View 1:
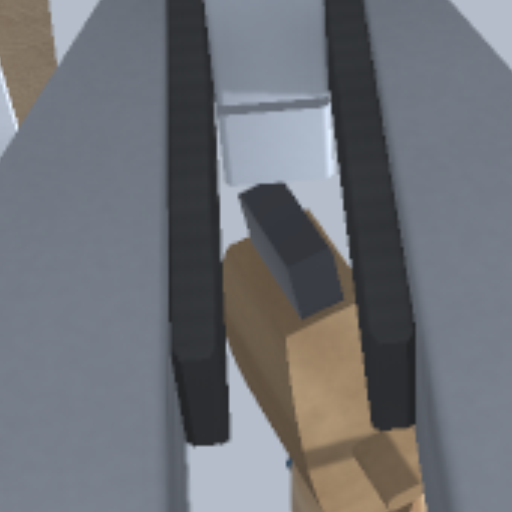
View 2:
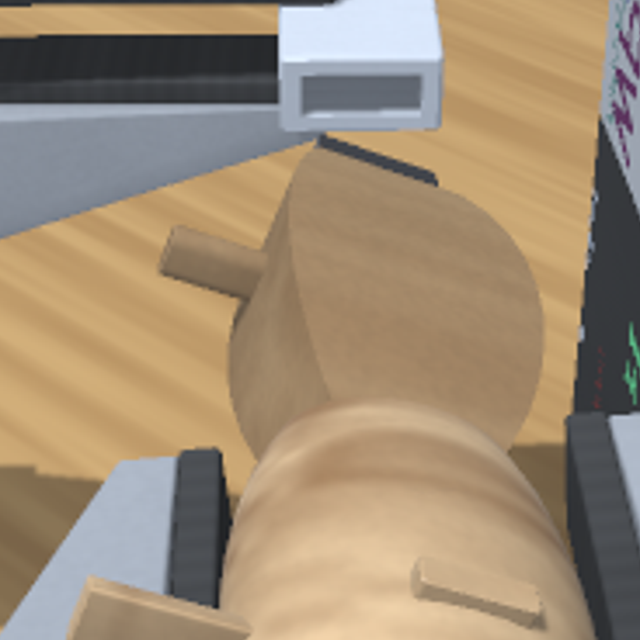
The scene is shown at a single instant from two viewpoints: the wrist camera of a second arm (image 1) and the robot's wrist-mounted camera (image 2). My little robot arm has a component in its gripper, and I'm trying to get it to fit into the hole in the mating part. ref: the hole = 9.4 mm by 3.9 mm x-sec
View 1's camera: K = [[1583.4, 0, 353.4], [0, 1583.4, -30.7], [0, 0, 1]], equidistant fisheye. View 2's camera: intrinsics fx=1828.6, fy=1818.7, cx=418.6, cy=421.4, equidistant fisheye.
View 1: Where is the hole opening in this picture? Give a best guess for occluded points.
(274, 119)
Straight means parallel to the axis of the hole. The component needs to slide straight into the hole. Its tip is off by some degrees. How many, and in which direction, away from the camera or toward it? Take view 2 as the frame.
7 degrees, away from the camera.
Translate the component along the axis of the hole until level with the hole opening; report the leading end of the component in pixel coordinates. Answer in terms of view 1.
(274, 118)
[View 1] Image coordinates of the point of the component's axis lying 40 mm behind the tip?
(358, 494)
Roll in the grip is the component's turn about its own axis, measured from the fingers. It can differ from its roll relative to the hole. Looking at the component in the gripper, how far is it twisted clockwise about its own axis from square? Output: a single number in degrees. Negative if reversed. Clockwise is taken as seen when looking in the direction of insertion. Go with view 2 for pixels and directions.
27
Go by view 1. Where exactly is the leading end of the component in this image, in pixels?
(283, 219)
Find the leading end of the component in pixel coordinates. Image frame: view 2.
(368, 172)
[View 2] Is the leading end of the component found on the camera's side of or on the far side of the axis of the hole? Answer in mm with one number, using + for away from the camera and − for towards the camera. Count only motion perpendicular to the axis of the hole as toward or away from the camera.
-0.1
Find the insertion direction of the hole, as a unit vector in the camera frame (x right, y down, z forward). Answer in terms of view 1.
[-0.02, -0.77, -0.64]
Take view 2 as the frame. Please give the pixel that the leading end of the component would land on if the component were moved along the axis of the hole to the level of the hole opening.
(362, 94)
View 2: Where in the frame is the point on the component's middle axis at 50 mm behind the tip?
(411, 634)
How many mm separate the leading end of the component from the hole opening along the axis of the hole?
10.7 mm
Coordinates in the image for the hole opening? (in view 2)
(361, 95)
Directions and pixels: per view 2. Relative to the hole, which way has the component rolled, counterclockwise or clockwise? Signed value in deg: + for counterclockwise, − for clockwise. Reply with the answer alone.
-22
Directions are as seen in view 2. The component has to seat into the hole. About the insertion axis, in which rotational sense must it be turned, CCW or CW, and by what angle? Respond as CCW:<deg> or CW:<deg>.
CCW:22
